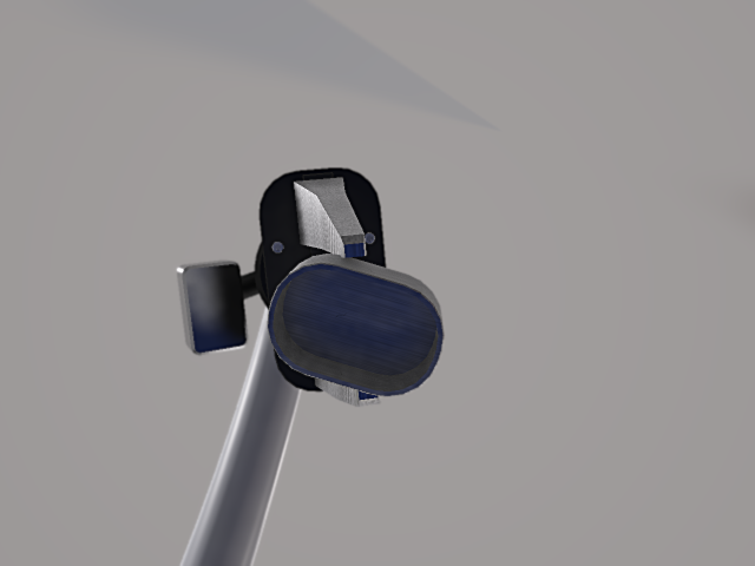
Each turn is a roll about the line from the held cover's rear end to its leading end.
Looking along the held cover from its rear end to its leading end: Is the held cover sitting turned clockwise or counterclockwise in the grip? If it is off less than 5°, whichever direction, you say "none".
counterclockwise
